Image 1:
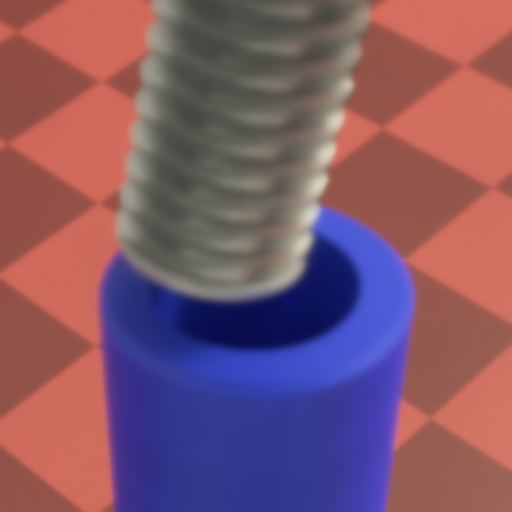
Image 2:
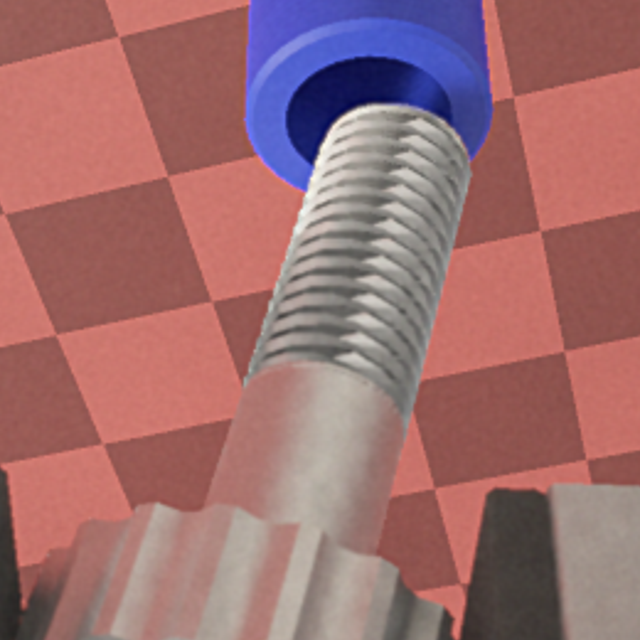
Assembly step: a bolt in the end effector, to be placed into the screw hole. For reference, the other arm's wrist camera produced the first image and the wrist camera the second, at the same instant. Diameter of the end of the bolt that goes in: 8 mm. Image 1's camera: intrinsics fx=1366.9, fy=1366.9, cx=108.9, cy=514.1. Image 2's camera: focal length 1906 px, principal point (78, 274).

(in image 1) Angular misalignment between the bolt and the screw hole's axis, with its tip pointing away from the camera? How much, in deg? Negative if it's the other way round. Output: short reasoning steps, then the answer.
If it were straight, the bolt would be seen about 53° from end-on
It's seen about 60° from end-on
Its tail end leans 60 - 53 = 7° farther from the camera, so its tip points closer to the camera
Answer: -7
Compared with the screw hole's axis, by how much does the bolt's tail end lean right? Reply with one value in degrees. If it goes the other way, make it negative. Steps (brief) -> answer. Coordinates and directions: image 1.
Tip at (208, 249)
10 mm back along its center line: (260, 7)
If it were straight, that would be at (208, 17)
The difference has a component of 52.5 px right
At about 28.28 px/mm, that's 52.5 / 28.28 = 1.9 mm
Its tail end leans asin(1.9 / 10) = 11° that way, so its tip points left
Answer: 11
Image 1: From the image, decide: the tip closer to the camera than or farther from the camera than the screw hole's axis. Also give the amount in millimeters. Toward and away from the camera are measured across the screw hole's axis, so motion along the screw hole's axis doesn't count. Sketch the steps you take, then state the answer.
Image 1: tip at (208, 249), screw hole at (254, 282)
Image 2: tip at (397, 157), screw hole at (368, 120)
Let g be the gap along the axis, d the offset away from image 1's camera, and s the offset to the right in image 1
s ≈ -1.9 mm
In image 1 it looks 1.3 mm out along the axis: 0.79 g + 0.61 d + 0.01 s = 1.3
In image 2 it looks 1.5 mm across the axis (right is positive): -0.61 d - 0.79 s = 1.5
Solving: g = 1.7 mm, d = 0.0 mm
Answer: 0.0 mm
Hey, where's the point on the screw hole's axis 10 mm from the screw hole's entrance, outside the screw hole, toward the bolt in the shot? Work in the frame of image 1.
(261, 60)
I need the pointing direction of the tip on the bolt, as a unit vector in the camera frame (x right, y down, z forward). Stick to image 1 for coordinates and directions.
[-0.14, 0.74, 0.66]
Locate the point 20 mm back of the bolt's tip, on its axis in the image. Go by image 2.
(315, 440)
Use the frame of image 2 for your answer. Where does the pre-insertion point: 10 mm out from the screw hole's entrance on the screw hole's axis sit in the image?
(372, 254)
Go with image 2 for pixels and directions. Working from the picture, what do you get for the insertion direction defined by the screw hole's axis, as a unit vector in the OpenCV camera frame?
[0.08, -0.72, 0.69]
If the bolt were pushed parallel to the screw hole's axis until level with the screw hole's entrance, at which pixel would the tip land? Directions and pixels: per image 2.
(396, 136)
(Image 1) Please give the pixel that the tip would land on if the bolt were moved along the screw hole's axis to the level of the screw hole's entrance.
(208, 281)
